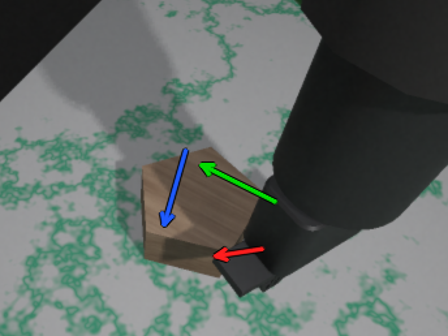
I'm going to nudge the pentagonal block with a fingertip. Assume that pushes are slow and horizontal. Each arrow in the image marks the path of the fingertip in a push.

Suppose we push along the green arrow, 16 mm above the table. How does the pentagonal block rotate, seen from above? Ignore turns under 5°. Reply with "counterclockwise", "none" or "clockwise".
counterclockwise
